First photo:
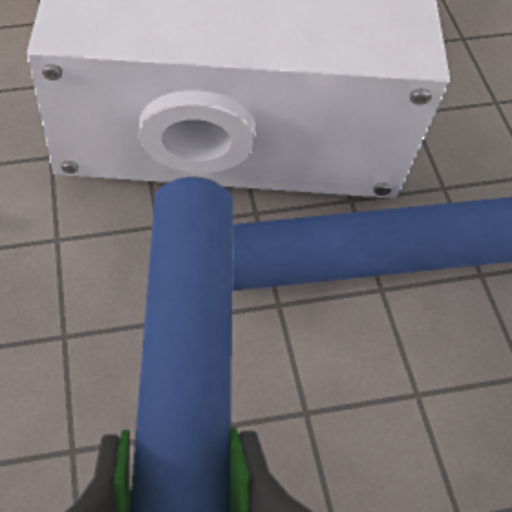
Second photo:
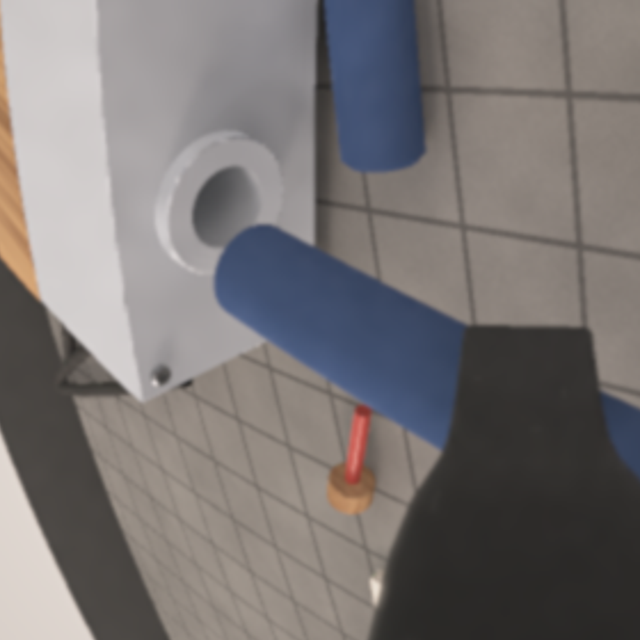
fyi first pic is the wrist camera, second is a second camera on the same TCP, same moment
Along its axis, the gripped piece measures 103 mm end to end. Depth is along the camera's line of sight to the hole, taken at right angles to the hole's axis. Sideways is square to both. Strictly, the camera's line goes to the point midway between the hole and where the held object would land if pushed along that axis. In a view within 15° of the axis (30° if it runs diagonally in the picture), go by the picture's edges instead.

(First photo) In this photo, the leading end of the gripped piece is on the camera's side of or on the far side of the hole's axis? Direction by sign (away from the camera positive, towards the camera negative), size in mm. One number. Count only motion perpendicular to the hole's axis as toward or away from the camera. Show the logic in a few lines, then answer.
The first photo: leading end at [194, 193], hole at [196, 141]
The second photo: leading end at [248, 267], hole at [227, 207]
Let g be the gap along the axis, d the offset away from the first photo's camera, and s the offset to the right in the first photo
s ≈ 0.5 mm
In the first photo it looks 11.8 mm out along the axis: 0.81 g + 0.59 d = 11.8
In the second photo it looks 7.3 mm across the axis (down is positive): -0.65 d - 0.76 s = 7.3
Solving: g = 23.2 mm, d = -11.8 mm
So: -11.8
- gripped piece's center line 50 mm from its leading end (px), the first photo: [183, 423]
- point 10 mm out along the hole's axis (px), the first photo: [193, 173]
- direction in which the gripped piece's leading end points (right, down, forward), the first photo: [0.05, -0.80, 0.60]
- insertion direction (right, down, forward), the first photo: [0.07, -0.80, 0.60]
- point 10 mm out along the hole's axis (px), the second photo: [256, 224]
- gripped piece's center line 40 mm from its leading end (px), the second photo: [412, 363]
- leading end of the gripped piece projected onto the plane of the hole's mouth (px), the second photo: [179, 222]
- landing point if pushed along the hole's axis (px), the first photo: [200, 112]
